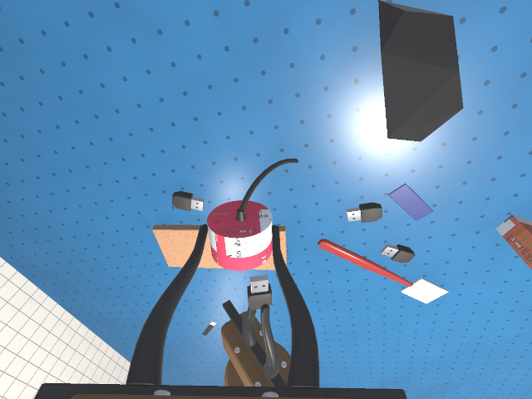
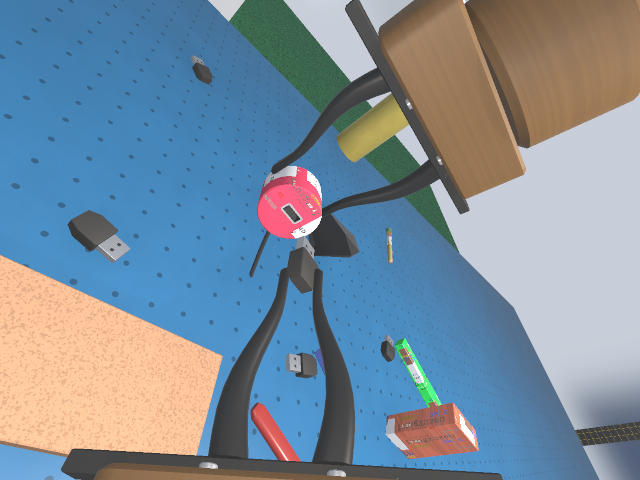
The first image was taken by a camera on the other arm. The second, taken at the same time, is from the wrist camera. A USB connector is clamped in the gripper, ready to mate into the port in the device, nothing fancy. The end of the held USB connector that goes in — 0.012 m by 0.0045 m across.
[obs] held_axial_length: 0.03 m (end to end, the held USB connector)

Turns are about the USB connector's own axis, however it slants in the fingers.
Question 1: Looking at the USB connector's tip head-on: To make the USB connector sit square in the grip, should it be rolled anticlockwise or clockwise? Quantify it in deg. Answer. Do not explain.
anticlockwise, 26°

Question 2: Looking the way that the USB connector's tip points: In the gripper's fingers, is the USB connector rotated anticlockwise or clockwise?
anticlockwise

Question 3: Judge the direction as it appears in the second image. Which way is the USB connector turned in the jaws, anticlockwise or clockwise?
anticlockwise

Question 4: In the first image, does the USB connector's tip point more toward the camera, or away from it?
toward

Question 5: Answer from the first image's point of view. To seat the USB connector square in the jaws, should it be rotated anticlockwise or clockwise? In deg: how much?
anticlockwise, 26°
